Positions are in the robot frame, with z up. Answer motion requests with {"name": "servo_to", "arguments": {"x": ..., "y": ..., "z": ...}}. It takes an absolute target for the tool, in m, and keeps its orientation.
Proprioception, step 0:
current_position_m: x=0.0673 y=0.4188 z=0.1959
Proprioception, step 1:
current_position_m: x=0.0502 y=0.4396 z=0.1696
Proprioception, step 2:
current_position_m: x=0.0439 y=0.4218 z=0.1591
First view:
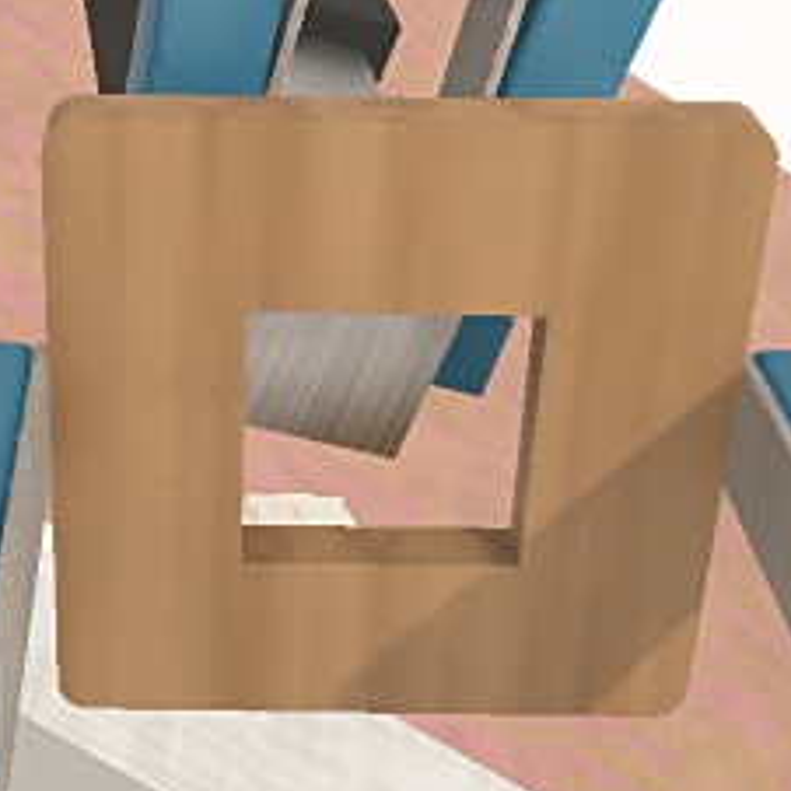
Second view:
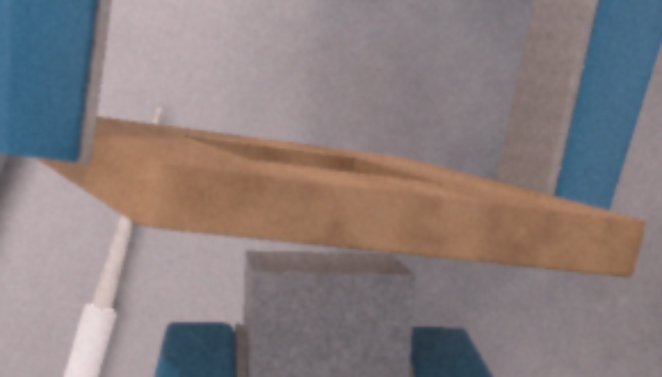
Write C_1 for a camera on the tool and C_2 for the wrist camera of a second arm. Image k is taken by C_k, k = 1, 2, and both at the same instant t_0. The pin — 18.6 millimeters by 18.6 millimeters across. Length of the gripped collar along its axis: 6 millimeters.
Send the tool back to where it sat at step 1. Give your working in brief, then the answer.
Now at x=0.0439 y=0.4218 z=0.1591
Move by x=0.0063 y=0.0178 z=0.0105
x: 0.0439 + 0.0063 = 0.0502
y: 0.4218 + 0.0178 = 0.4396
z: 0.1591 + 0.0105 = 0.1696
Answer: {"name": "servo_to", "arguments": {"x": 0.0502, "y": 0.4396, "z": 0.1696}}
